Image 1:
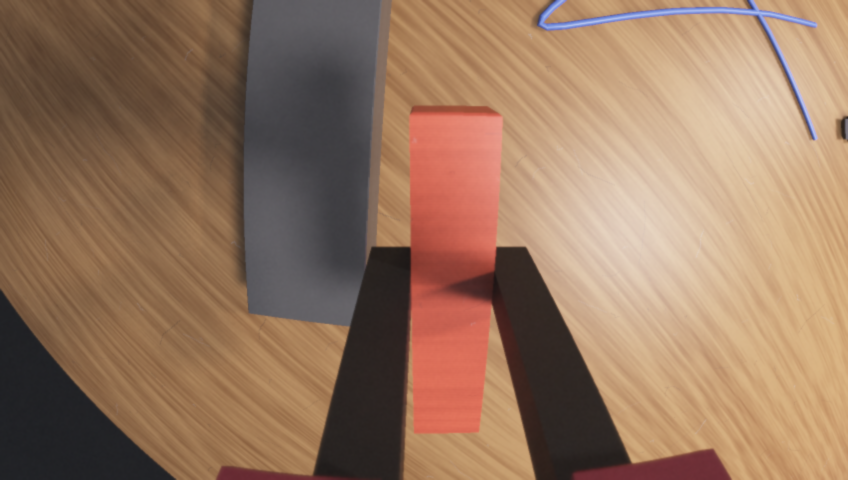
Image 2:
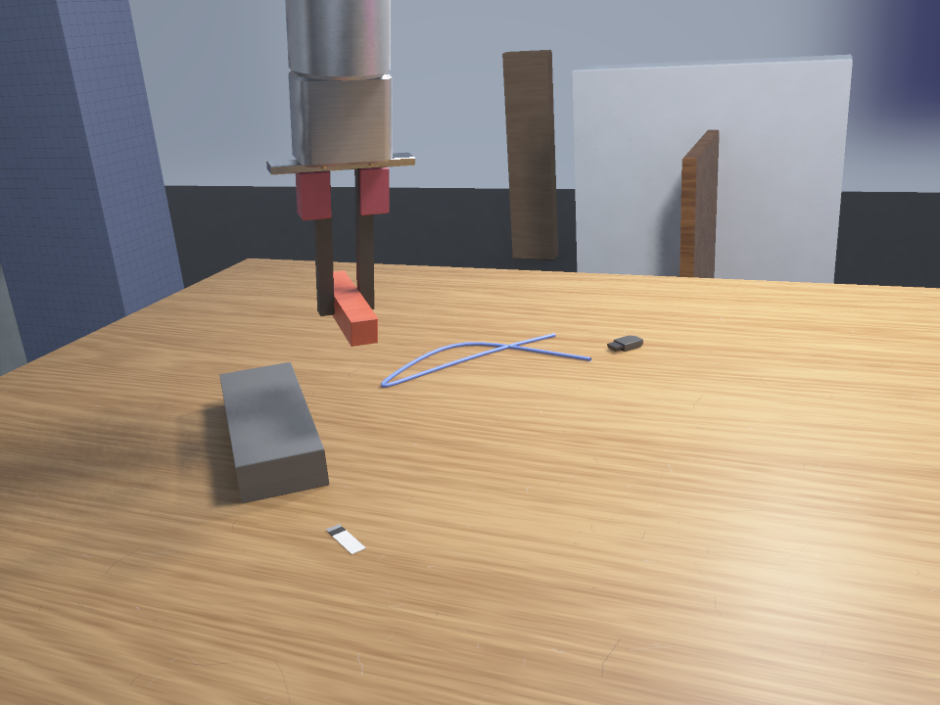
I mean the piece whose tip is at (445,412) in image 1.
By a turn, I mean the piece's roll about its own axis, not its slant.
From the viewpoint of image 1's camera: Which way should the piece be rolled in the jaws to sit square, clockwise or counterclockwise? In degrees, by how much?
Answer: 0°

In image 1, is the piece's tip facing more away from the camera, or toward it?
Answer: Away
